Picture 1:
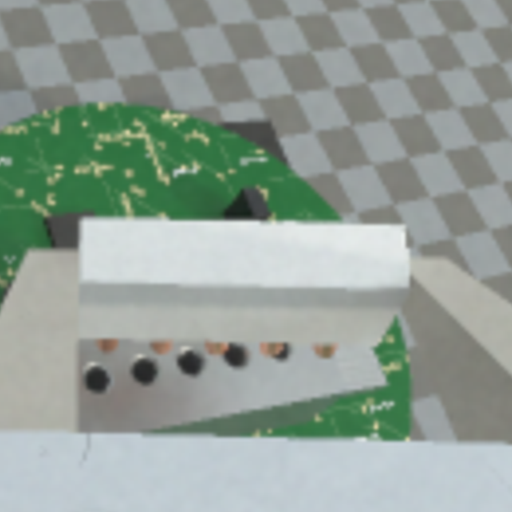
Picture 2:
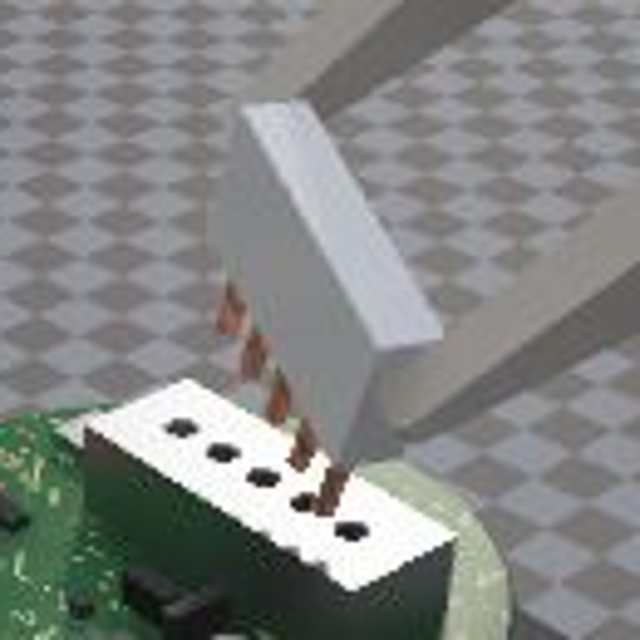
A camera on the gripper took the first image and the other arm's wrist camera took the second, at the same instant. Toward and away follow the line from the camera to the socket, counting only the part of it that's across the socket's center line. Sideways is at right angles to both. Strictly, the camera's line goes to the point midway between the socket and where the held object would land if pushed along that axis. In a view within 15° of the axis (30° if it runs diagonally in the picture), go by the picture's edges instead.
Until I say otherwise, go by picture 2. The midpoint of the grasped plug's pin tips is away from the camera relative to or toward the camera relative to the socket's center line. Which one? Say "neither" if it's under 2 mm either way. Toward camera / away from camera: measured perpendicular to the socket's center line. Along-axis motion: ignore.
neither
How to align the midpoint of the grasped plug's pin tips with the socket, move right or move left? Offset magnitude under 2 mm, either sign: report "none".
none
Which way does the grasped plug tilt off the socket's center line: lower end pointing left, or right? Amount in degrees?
left, 11°
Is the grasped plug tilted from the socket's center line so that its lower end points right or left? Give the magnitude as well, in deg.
left, 11°
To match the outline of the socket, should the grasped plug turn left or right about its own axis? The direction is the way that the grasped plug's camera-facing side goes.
right
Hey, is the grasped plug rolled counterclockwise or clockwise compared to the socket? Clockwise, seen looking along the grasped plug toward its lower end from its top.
clockwise
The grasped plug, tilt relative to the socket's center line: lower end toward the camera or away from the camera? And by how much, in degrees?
away, 14°
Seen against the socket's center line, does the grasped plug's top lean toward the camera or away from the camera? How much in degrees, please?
toward, 14°
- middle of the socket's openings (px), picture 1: (191, 361)
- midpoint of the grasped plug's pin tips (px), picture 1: (215, 345)
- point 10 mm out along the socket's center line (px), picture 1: (217, 335)
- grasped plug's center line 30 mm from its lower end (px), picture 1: (241, 258)
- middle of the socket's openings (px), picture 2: (264, 477)
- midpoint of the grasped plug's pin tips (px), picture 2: (274, 416)
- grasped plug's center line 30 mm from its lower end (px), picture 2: (337, 232)
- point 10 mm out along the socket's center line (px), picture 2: (268, 408)
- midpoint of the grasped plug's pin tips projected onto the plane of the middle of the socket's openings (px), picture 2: (270, 474)
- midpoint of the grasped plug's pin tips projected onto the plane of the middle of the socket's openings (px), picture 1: (193, 368)
